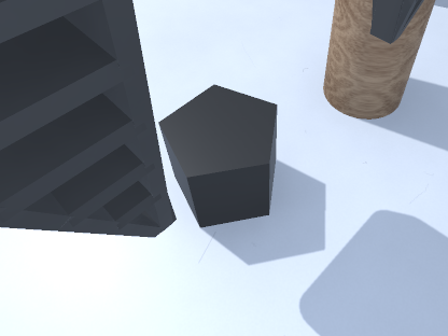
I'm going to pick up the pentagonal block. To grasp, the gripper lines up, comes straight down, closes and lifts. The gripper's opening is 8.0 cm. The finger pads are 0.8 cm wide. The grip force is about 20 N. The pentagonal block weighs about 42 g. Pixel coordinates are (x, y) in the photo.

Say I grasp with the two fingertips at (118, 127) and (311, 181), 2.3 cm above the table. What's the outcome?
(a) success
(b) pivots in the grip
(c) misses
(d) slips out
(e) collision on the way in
a
